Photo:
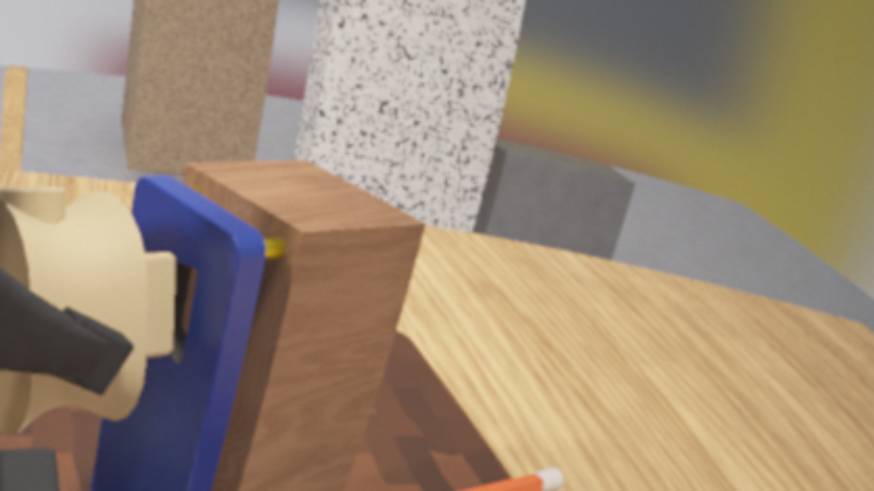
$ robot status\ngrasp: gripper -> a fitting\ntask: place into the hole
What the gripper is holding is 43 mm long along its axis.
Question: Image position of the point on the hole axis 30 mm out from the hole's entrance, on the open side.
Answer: [62, 322]

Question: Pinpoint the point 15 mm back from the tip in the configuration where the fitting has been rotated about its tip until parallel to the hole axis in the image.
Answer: [105, 307]

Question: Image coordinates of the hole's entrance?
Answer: [174, 307]

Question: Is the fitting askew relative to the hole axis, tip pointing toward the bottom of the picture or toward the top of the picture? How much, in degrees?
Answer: 2° down

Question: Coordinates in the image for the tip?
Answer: [161, 300]

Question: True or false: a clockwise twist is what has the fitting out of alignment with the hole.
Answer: False

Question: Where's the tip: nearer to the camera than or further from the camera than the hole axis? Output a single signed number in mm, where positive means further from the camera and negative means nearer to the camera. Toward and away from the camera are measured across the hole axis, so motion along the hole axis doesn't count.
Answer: -1.3

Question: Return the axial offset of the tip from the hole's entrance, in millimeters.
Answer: 4.3

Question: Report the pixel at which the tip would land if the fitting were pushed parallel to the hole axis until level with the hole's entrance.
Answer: [176, 298]

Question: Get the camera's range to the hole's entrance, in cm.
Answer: 20.9 cm
